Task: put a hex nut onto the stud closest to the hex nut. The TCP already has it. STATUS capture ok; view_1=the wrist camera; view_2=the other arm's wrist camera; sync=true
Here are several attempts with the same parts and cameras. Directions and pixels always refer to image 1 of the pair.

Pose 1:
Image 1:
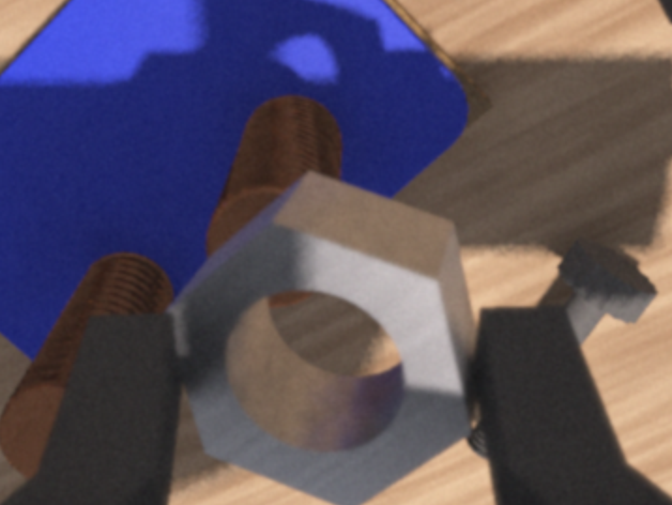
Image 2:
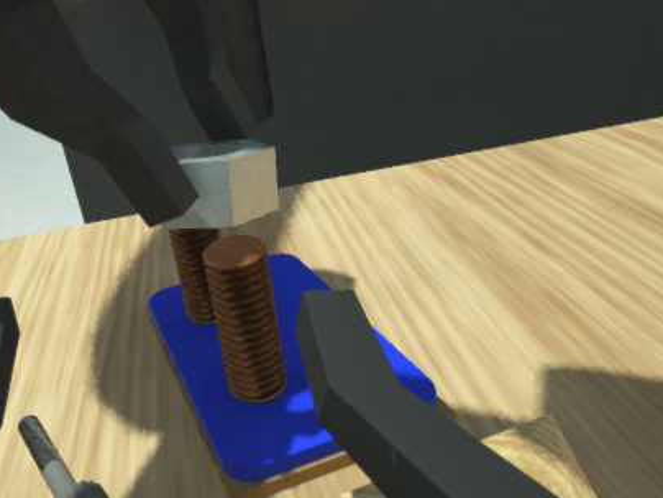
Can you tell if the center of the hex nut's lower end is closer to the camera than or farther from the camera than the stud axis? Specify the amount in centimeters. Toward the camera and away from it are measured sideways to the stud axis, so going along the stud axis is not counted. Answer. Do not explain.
closer, 0.21 cm
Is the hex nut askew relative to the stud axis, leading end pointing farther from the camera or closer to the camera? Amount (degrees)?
closer, 1 degree

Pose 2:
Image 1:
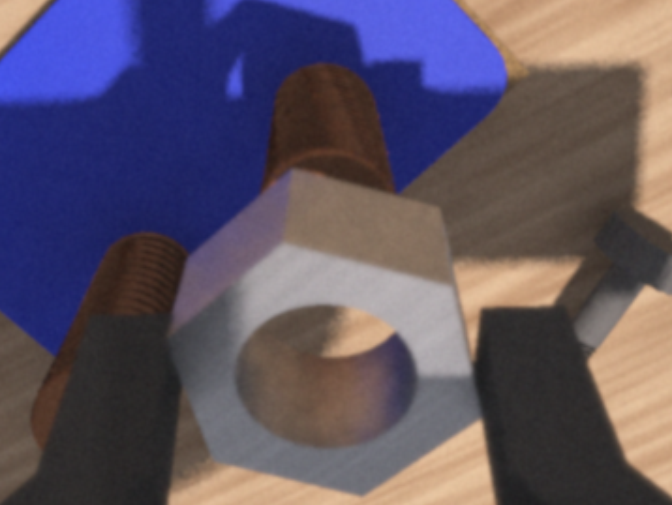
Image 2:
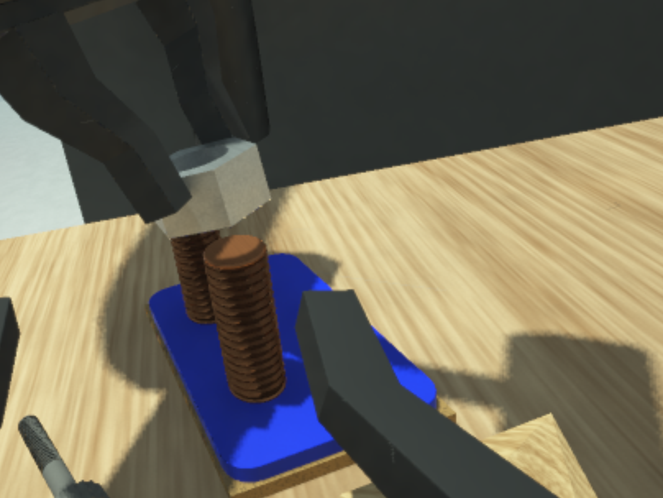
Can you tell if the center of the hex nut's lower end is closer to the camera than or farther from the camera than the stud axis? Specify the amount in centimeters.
farther, 0.54 cm
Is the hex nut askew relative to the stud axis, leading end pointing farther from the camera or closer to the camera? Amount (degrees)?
closer, 8 degrees

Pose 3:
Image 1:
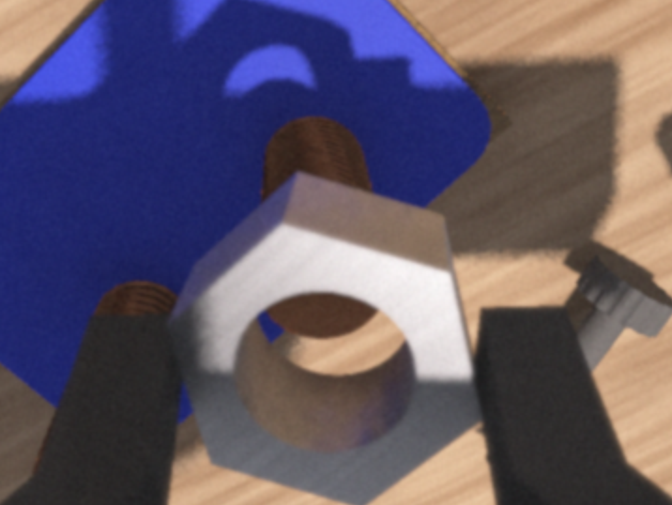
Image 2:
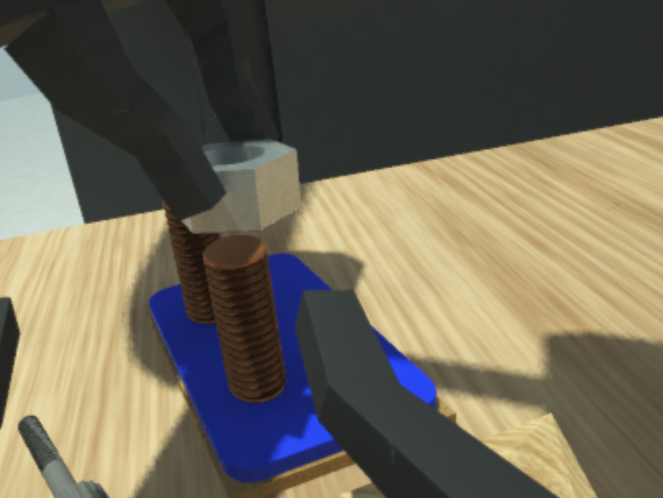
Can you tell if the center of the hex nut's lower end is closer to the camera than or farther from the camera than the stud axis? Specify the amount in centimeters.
closer, 0.32 cm
